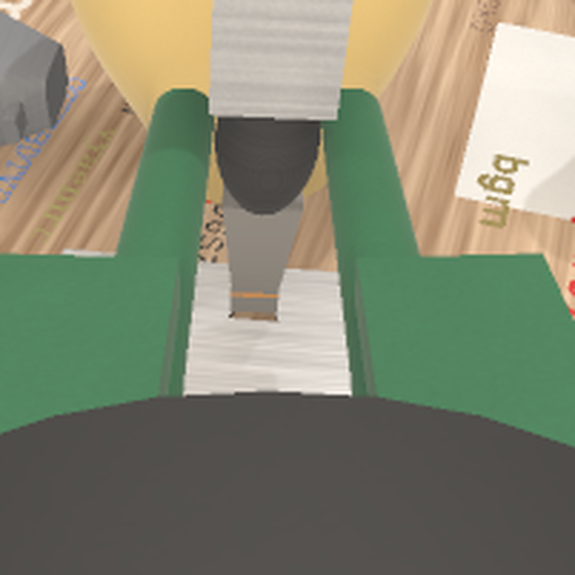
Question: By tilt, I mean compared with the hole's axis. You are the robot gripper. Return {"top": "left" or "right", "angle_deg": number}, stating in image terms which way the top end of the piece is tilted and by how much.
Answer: {"top": "right", "angle_deg": 3}
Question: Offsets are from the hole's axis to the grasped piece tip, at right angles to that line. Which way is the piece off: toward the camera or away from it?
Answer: Toward the camera, 1.7 mm.
